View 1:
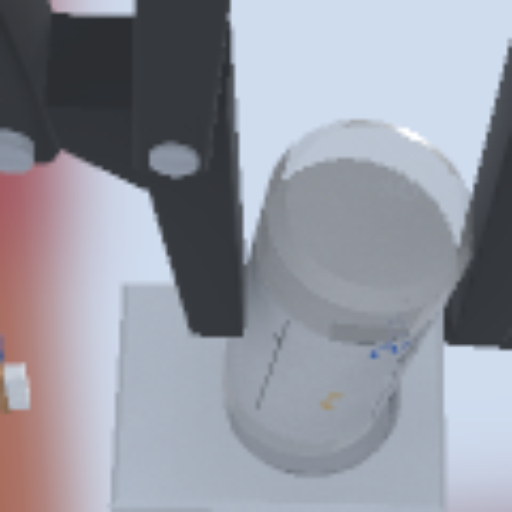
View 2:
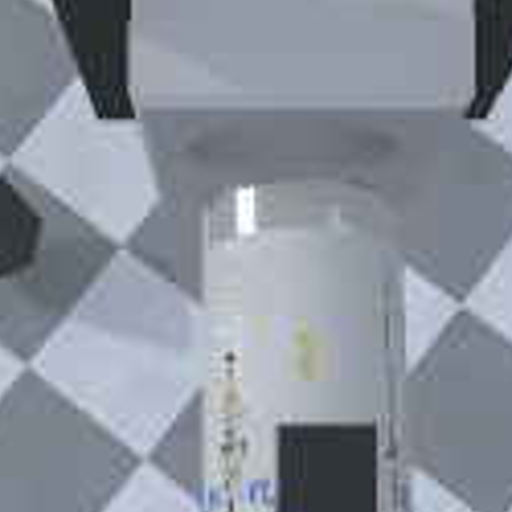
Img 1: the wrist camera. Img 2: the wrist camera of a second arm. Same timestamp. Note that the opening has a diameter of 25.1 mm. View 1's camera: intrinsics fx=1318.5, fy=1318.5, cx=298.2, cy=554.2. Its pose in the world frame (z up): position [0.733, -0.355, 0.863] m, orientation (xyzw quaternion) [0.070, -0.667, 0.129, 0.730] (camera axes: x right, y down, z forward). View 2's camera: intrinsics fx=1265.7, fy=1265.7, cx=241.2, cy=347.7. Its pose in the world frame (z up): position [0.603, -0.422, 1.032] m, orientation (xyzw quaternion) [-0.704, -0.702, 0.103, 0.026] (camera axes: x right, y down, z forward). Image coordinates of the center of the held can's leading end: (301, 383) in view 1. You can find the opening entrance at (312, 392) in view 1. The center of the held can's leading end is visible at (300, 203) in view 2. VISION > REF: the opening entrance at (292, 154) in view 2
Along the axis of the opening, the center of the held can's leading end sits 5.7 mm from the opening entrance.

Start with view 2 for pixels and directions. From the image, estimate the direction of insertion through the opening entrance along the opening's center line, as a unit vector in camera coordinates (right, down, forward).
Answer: [0.00, -0.99, 0.11]
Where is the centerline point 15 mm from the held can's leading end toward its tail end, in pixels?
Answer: (303, 321)
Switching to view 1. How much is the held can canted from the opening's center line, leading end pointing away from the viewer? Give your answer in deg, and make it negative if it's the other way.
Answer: 0.2
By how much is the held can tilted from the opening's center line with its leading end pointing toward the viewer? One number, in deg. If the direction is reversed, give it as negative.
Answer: -0.2
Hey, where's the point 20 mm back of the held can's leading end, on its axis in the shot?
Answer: (326, 323)
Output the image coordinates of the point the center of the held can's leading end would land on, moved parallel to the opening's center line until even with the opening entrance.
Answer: (301, 398)
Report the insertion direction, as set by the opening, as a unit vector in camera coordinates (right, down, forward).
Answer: [-0.01, 0.28, 0.96]
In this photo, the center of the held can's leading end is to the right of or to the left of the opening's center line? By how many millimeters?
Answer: 1.7 mm left
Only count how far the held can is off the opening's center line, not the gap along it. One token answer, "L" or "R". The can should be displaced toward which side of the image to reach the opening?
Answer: R
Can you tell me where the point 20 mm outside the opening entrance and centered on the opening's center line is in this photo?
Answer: (315, 333)
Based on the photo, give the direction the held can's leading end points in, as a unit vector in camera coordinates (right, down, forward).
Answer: [-0.16, 0.27, 0.95]
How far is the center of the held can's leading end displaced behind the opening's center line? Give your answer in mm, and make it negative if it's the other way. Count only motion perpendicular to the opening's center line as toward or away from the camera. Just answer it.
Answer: -1.1
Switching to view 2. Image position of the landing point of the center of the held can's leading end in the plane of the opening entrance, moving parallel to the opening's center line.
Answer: (300, 158)
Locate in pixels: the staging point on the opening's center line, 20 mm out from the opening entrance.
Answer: (293, 318)
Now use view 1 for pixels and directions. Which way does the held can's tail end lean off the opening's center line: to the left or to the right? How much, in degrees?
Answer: 8.8° right
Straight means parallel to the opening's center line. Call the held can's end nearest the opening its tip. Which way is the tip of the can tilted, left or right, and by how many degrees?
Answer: Left, 8.8 degrees
